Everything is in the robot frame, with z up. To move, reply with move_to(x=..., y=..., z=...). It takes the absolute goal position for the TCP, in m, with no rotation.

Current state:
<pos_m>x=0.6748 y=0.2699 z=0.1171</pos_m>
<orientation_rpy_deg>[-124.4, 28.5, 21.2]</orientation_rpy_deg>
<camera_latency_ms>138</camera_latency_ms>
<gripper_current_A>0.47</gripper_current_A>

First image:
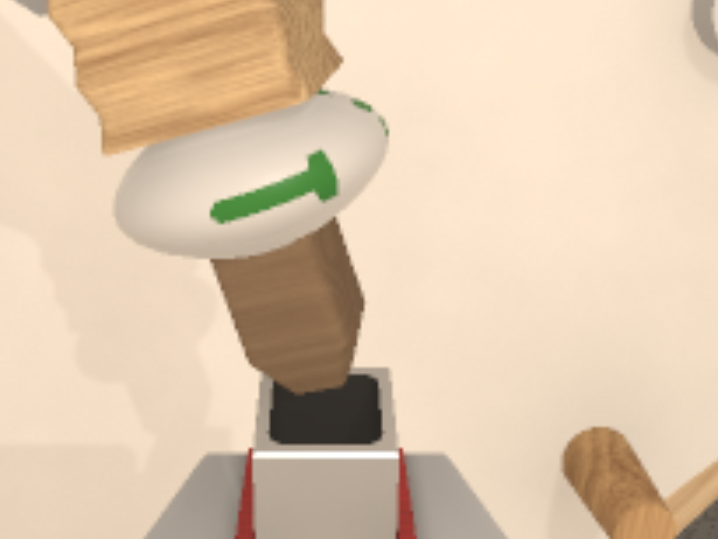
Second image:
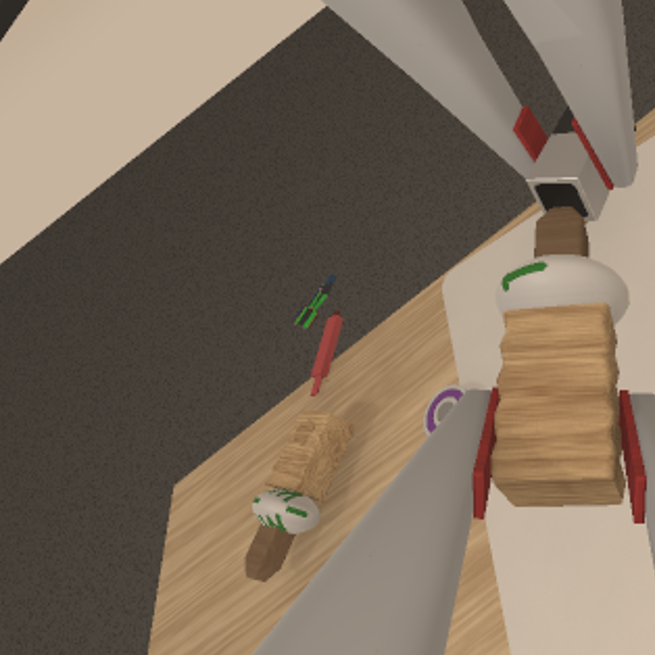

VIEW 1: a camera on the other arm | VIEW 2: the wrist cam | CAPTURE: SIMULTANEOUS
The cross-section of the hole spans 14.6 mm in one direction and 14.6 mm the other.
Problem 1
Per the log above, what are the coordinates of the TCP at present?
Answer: x=0.6748 y=0.2699 z=0.1171
